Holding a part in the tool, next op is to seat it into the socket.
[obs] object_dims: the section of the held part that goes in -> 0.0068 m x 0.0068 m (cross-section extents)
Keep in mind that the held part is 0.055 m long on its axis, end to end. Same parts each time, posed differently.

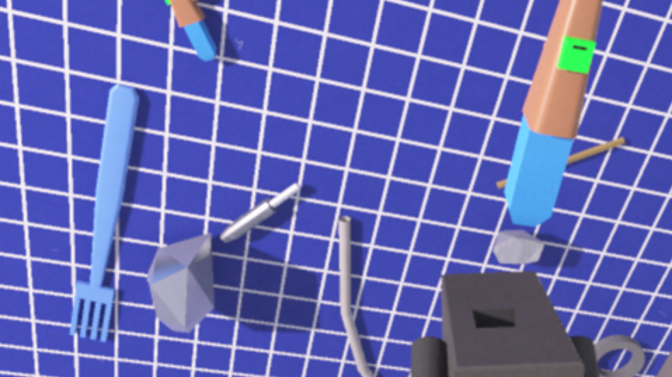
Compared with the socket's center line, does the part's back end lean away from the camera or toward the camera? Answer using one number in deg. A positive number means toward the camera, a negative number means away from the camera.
11.0
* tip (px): (522, 219)

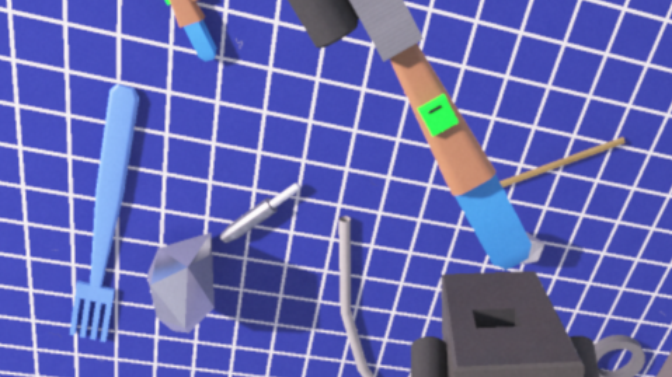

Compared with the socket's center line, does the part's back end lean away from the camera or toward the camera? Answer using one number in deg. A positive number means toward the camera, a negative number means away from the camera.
14.1
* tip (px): (514, 259)
